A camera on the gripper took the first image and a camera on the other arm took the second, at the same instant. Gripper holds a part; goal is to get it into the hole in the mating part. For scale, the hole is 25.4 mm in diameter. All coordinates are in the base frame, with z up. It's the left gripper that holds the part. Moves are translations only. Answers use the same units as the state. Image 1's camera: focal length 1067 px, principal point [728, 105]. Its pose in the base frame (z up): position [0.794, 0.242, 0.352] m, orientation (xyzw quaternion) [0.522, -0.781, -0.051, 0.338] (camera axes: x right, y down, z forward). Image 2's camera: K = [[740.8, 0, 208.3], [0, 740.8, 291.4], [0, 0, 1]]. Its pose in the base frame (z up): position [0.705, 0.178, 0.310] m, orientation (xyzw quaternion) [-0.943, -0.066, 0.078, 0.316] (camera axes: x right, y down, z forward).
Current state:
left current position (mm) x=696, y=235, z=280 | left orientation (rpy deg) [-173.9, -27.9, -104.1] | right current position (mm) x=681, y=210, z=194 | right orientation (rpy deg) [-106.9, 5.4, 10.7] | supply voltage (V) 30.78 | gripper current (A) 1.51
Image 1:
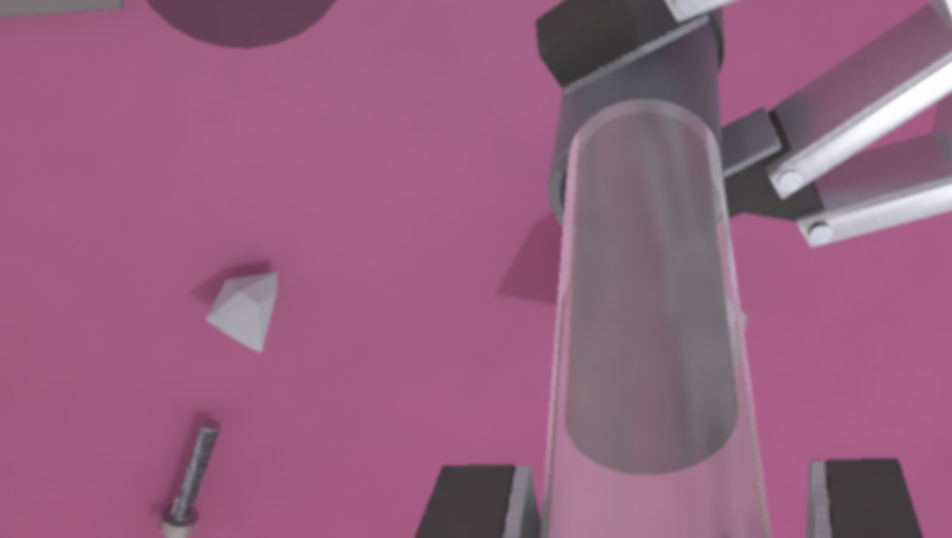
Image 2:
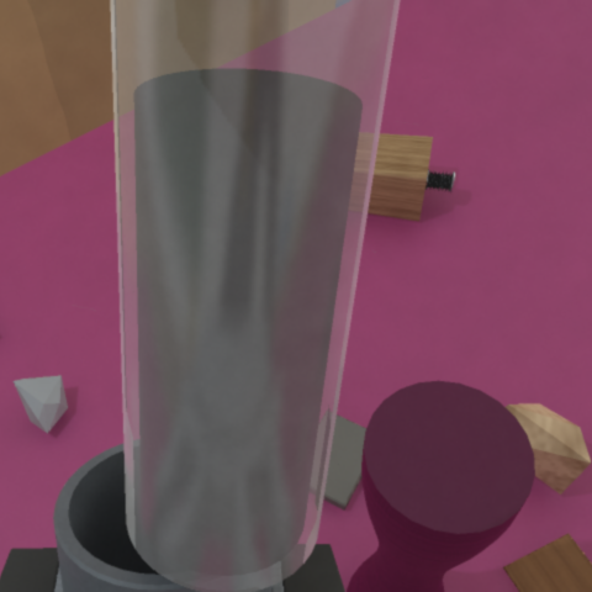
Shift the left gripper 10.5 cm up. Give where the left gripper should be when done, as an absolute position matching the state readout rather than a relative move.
x=696, y=235, z=385
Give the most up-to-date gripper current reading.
1.51 A
